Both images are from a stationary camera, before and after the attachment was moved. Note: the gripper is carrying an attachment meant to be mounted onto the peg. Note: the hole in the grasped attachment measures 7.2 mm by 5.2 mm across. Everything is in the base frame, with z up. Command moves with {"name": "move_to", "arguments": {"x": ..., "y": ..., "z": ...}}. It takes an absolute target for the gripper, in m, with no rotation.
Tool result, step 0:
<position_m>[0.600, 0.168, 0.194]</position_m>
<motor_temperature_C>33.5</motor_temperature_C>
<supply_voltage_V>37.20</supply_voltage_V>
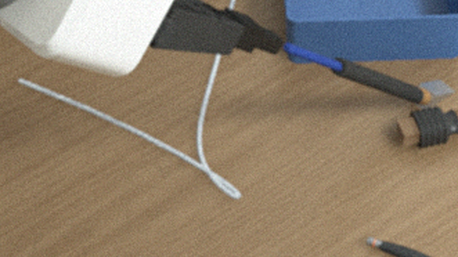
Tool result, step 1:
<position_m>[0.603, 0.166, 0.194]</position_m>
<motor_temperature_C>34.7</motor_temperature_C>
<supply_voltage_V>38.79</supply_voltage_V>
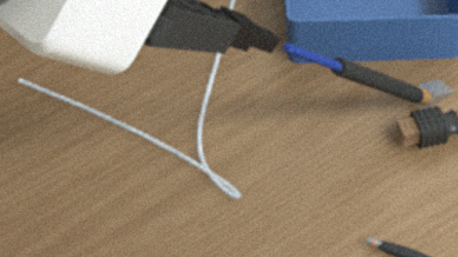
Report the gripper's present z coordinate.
0.194 m

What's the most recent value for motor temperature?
34.7 C
